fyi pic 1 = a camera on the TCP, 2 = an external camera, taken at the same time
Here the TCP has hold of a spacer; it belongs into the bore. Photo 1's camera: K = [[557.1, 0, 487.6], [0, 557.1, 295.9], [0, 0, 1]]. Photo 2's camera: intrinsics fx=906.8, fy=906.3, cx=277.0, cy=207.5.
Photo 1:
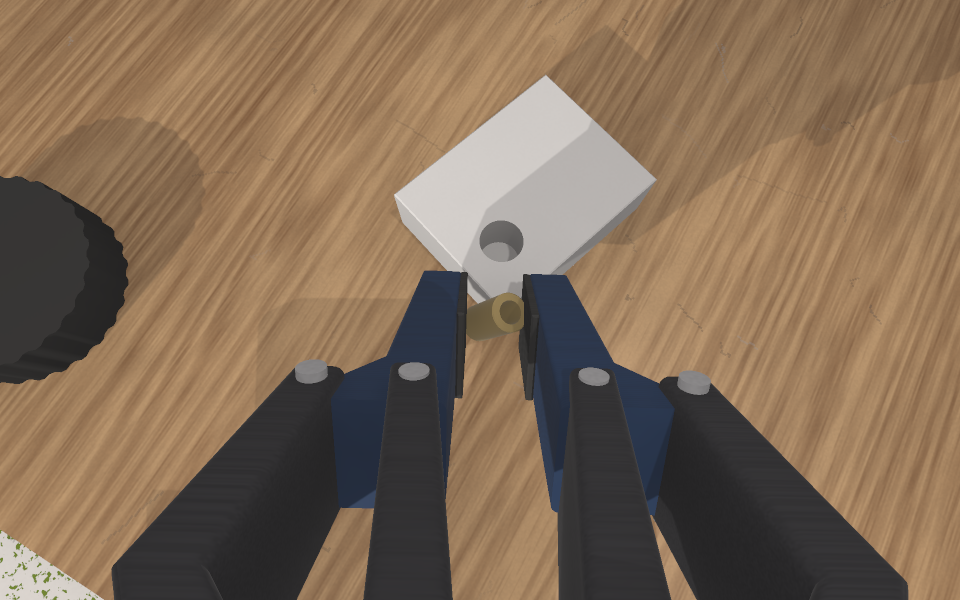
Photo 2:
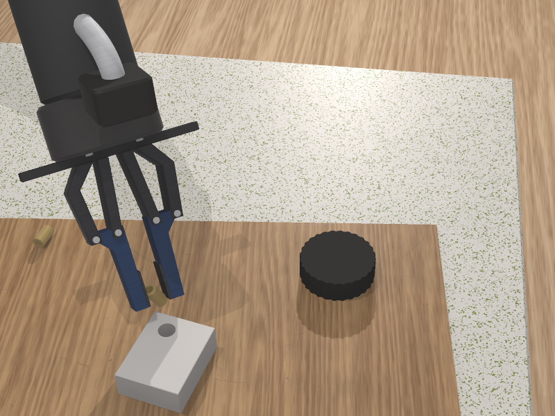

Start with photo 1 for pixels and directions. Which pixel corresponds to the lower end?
(478, 322)
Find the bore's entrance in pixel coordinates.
(501, 241)
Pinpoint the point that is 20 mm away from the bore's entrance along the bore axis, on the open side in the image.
(505, 211)
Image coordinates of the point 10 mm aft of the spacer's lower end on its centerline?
(497, 316)
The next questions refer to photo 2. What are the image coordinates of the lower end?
(161, 301)
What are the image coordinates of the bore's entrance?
(166, 330)
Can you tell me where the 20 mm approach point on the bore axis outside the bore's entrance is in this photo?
(163, 310)
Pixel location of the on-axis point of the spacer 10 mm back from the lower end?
(154, 294)
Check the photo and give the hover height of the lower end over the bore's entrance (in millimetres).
3
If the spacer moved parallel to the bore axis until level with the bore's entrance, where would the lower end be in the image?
(162, 304)
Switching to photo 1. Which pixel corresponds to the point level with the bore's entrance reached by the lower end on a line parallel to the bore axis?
(478, 325)
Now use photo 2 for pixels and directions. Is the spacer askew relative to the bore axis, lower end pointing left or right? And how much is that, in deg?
25° right
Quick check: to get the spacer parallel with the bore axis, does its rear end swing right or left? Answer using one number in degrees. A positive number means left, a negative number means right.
-25
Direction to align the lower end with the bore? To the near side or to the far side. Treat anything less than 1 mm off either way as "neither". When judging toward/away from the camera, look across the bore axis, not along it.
near side
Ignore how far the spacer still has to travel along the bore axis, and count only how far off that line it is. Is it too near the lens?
No
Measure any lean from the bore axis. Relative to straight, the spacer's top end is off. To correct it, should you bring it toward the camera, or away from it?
away
